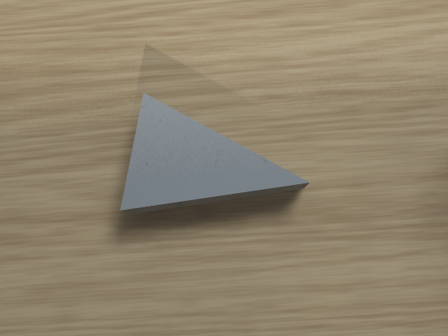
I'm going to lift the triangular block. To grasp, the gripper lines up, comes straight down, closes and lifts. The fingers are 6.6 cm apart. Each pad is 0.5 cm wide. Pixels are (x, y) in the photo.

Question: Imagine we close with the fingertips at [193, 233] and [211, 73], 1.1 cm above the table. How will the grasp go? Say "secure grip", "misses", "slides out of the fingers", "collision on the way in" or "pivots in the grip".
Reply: secure grip
